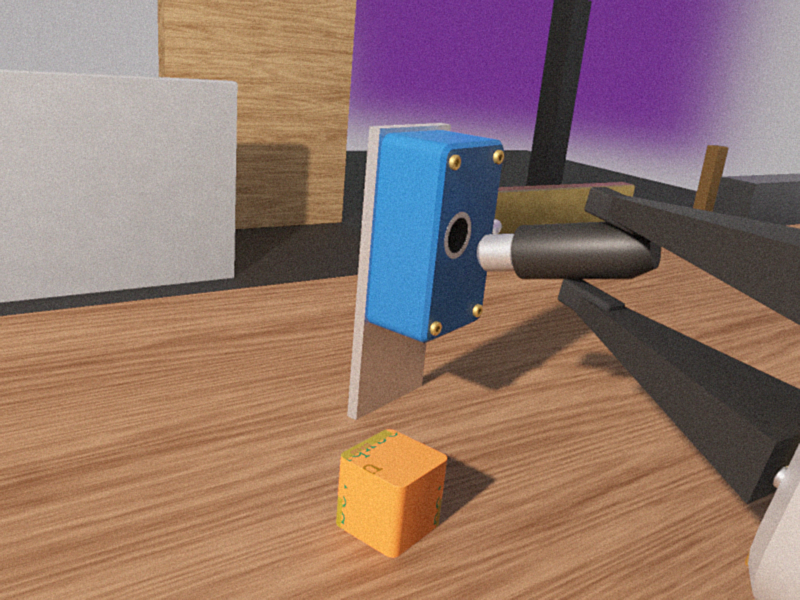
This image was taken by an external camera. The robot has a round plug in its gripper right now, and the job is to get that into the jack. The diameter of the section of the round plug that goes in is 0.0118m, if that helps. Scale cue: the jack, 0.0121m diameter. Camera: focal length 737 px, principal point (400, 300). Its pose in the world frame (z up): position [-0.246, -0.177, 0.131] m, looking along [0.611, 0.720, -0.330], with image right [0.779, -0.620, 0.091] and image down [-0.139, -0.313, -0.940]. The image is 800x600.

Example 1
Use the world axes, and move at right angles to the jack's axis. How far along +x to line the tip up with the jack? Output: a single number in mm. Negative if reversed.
0.0

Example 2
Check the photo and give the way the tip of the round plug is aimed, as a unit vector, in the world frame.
[-0.30, 0.92, -0.25]

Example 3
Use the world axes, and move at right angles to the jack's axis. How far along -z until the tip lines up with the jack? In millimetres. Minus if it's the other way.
-3.6

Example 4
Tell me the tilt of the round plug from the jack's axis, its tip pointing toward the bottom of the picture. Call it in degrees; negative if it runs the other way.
15

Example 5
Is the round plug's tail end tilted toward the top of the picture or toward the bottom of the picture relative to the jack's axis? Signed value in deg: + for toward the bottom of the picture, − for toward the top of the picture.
-15

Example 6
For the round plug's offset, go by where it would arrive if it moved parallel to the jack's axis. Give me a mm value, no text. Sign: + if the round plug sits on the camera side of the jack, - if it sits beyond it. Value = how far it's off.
-1.1

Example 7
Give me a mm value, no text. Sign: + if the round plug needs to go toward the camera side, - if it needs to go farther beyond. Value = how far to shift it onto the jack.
1.1

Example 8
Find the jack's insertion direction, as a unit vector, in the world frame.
[-0.24, 0.97, 0.00]

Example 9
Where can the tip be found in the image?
(483, 253)

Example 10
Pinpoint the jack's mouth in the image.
(458, 235)

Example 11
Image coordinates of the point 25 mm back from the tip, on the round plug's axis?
(556, 251)

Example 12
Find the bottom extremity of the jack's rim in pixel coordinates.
(453, 253)

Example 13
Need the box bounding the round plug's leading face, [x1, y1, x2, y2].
[477, 240, 488, 265]

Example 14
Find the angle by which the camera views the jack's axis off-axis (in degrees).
59

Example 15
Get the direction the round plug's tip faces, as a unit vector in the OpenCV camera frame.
[-0.83, -0.02, 0.56]

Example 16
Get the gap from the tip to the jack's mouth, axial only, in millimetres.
10.2

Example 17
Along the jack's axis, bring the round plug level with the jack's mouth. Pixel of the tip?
(456, 246)
